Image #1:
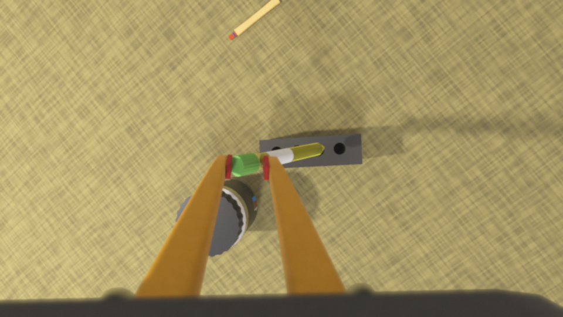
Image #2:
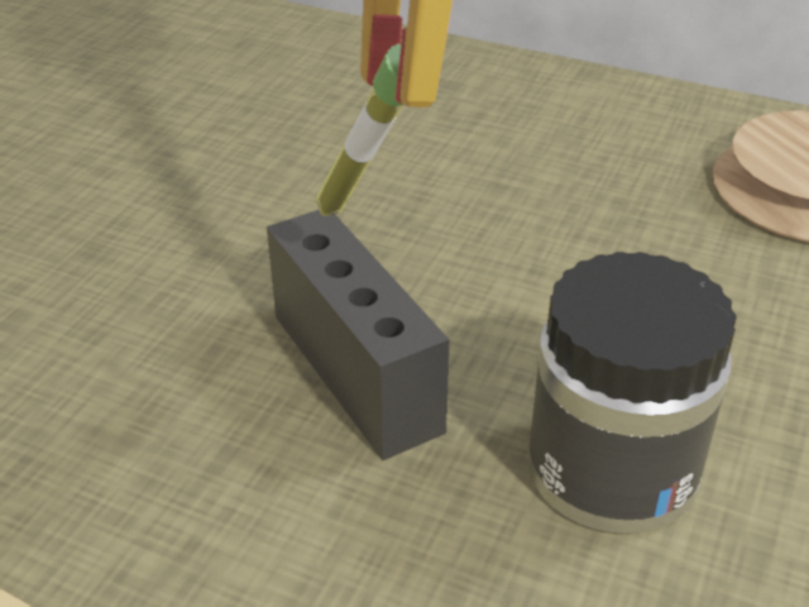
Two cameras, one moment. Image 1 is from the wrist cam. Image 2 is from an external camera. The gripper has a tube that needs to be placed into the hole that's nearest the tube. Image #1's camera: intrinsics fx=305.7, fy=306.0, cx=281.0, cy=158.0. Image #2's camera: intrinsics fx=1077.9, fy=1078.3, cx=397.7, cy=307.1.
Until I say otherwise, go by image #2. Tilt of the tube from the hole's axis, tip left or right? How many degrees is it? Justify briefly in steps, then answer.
Tip at (324, 213)
50 mm back along its center line: (370, 128)
If it were straight, that would be at (314, 62)
The difference has a component of 51.2 px right
At about 3.76 px/mm, that's 51.2 / 3.76 = 13.6 mm
Its back end leans asin(13.6 / 50) = 16° that way, so its tip points left
Final answer: Left, 16°
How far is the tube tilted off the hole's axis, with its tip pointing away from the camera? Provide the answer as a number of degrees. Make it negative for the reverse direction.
+29
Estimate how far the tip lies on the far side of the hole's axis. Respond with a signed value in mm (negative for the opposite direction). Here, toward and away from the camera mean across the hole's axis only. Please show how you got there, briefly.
Tip at (324, 213), hole at (338, 268)
Gap along the axis ≈ 19.7 mm
Pushed straight in, it lands at (327, 264)
Its miss has a component of 4.8 px away from the camera
Scale that way ≈ 1.97 px/mm
Offset = 4.8 / 1.97 = 2.4 mm
Final answer: +2.4
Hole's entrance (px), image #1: (318, 149)
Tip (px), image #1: (323, 147)
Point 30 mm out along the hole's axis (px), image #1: (317, 151)
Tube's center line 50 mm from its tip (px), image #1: (276, 157)
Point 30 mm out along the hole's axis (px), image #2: (334, 188)
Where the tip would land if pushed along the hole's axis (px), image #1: (323, 146)
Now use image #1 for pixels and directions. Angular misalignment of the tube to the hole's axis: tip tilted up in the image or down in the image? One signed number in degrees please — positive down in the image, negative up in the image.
-5
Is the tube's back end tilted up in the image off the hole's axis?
No
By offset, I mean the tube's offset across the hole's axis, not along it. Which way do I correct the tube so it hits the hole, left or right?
left
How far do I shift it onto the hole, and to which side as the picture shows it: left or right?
3.6 mm to the left
